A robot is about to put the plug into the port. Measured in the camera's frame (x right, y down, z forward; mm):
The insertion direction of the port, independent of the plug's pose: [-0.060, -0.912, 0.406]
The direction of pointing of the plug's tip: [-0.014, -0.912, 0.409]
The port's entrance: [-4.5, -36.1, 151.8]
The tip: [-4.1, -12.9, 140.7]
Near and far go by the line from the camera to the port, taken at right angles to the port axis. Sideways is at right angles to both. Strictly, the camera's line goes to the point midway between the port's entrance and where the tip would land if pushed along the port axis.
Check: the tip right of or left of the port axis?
Left
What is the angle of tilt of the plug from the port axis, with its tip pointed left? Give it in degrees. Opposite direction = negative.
-3
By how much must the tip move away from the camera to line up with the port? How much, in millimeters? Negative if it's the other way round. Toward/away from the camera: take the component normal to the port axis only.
0.7
